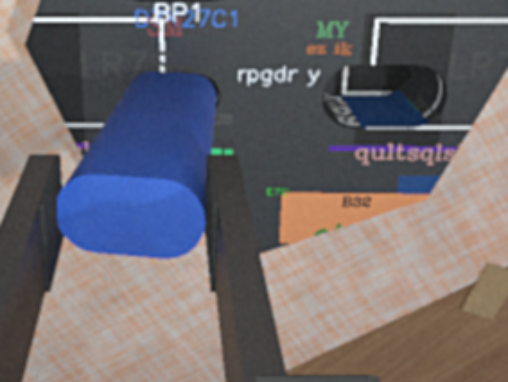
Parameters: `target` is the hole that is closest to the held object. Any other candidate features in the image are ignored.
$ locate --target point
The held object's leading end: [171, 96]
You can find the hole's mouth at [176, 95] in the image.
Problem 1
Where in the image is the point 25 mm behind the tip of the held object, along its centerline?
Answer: [163, 119]

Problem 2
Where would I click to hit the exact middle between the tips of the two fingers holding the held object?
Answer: [134, 193]

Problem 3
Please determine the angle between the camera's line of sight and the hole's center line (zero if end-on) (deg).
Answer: 26

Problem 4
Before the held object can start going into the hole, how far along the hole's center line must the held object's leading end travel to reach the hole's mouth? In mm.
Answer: 6 mm

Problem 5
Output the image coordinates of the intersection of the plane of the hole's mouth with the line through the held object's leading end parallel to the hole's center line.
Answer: [171, 90]

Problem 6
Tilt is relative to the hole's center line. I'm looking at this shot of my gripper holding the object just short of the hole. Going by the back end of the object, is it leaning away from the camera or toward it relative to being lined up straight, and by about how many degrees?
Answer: Toward the camera, 7°

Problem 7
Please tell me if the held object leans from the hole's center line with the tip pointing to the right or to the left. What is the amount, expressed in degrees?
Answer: 6 degrees right

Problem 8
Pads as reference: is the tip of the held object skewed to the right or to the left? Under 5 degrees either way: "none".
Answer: Right

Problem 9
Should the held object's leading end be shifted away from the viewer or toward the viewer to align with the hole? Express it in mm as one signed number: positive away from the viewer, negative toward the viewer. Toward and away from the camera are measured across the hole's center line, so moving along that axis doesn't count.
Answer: 2

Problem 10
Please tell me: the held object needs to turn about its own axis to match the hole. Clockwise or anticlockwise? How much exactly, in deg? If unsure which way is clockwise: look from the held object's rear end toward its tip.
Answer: 1 degree anticlockwise
